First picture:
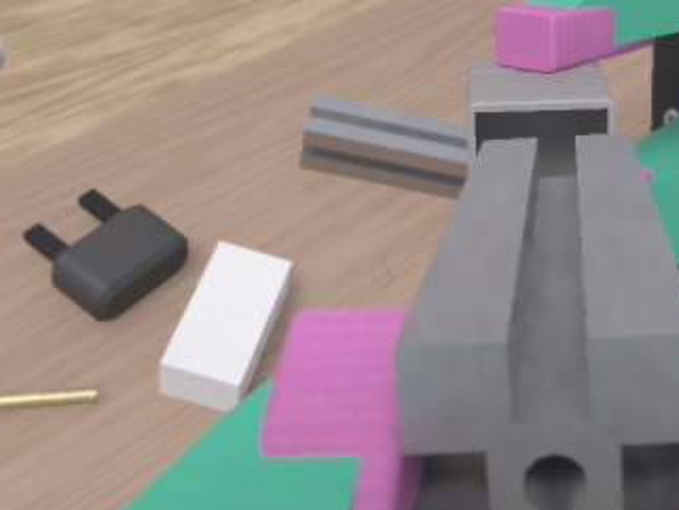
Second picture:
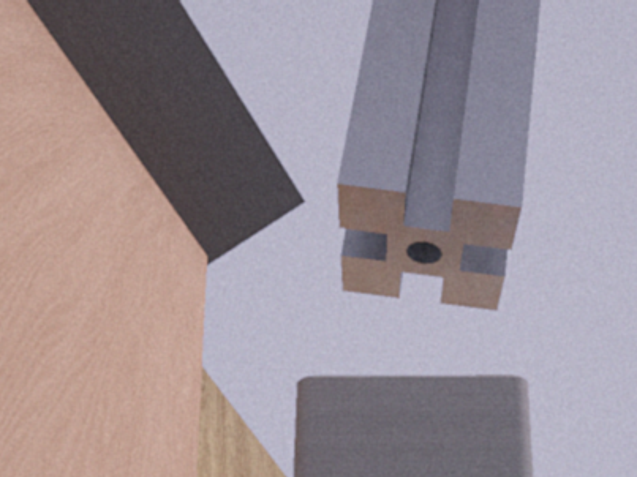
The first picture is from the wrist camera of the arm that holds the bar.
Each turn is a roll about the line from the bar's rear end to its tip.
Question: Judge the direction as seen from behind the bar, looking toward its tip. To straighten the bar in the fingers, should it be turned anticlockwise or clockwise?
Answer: clockwise
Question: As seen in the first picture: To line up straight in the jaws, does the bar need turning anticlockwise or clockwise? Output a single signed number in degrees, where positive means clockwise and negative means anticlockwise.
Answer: 2
